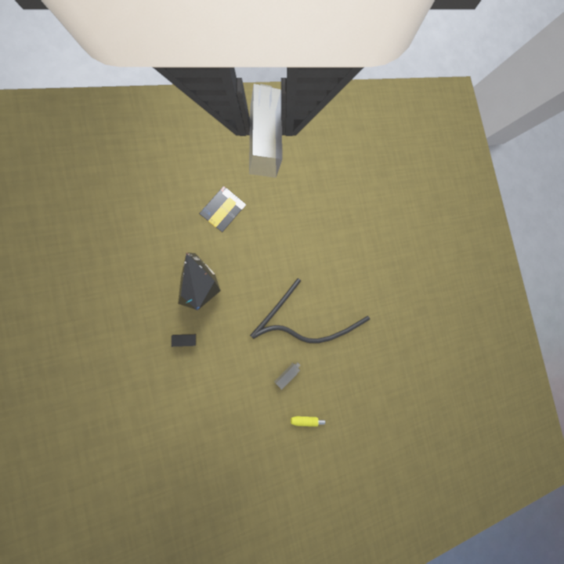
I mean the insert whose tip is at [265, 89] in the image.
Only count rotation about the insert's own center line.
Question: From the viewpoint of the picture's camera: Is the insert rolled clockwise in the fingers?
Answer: yes

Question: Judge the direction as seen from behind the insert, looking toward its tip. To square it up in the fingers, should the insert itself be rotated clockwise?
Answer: no

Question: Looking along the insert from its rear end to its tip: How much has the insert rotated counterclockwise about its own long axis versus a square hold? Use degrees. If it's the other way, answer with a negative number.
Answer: -14
